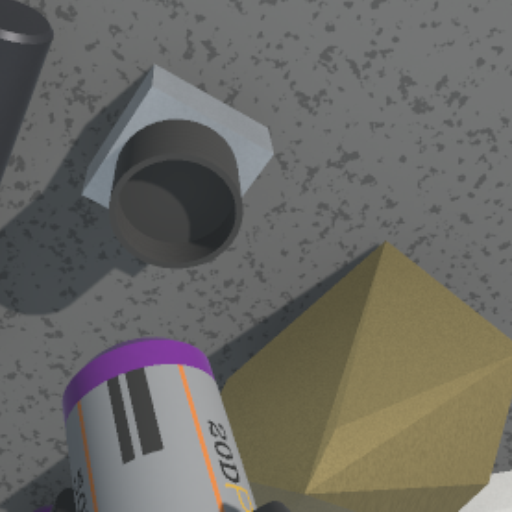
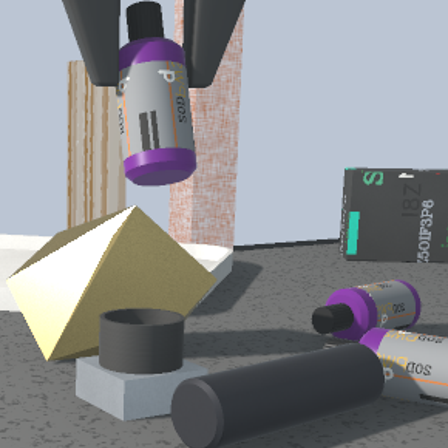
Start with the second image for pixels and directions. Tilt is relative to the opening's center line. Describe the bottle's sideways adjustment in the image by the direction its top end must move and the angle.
Right, 7°
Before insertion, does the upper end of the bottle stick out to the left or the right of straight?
left
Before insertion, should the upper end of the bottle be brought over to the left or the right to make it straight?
right
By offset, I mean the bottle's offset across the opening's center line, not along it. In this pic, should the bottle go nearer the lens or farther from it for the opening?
Farther
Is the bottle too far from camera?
No
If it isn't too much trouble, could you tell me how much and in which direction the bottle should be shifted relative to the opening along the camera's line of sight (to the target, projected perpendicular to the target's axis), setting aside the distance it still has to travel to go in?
2.1 mm away from the camera
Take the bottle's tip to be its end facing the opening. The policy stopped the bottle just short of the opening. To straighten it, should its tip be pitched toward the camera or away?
Its tip should be pitched away from the camera.
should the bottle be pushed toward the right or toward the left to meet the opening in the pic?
toward the left
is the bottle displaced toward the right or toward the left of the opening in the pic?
toward the right
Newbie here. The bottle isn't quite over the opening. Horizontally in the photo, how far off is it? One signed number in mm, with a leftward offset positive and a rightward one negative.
-4.8 mm
